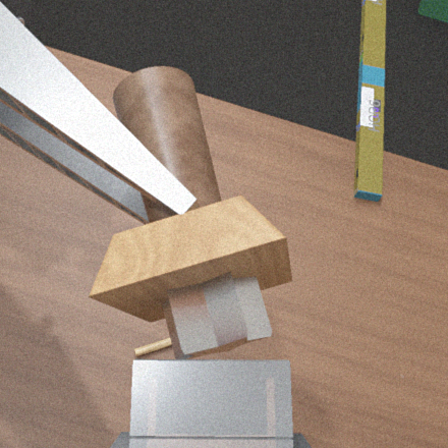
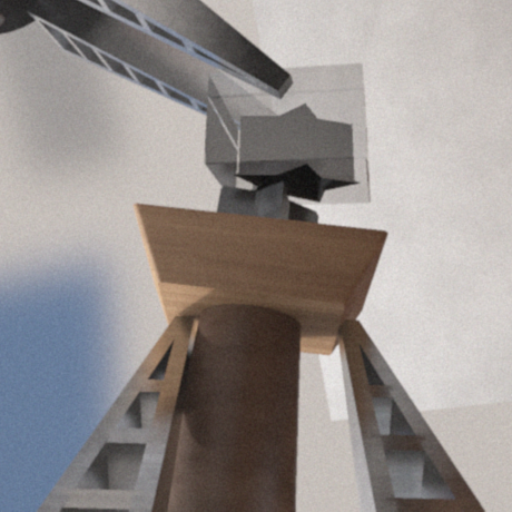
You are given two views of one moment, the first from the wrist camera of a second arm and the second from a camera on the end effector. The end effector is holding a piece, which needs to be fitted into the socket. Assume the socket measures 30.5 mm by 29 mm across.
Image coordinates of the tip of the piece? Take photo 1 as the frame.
(222,348)
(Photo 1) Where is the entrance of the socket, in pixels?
(211,369)
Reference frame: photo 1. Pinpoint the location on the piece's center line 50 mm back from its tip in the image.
(176,176)
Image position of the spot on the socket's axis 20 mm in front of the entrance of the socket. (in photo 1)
(211,298)
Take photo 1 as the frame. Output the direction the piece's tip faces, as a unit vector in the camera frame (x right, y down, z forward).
[0.25, 0.93, -0.26]
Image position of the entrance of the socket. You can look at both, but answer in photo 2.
(293,185)
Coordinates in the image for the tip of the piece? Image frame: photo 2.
(265,205)
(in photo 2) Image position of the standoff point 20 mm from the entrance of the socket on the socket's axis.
(293,261)
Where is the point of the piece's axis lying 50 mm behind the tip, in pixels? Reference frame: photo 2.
(240,401)
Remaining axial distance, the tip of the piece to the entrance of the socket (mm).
4.5 mm
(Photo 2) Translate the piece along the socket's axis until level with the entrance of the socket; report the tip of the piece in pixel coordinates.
(265,189)
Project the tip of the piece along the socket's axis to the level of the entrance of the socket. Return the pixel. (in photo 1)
(222,365)
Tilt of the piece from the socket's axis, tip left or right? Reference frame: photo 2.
Right
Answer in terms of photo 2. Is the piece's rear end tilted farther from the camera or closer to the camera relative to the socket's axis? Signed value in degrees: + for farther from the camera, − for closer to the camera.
-15
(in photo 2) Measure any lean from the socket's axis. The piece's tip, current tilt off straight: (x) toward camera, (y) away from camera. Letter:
y
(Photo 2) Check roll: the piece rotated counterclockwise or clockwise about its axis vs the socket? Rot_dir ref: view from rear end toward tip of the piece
Clockwise
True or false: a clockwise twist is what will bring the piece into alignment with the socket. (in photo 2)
False
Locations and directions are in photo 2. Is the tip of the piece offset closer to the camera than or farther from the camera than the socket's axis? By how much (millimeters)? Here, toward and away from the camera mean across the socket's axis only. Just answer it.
Farther, 3.9 mm
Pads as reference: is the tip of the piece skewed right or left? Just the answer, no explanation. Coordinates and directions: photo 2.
Right
